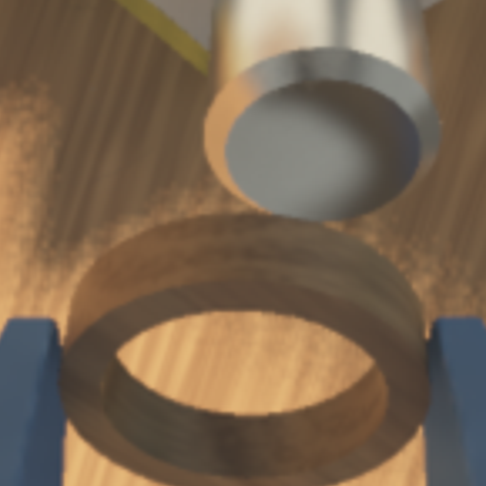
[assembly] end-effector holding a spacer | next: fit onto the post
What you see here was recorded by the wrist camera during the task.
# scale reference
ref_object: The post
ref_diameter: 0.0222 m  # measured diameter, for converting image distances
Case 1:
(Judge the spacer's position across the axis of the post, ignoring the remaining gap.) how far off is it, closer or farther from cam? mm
farther, 14.9 mm

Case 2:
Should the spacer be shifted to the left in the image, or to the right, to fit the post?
It should be shifted to the right.

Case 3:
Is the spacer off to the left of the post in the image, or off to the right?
It's off to the left.

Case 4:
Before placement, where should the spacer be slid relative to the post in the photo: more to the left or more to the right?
It should be slid more to the right.
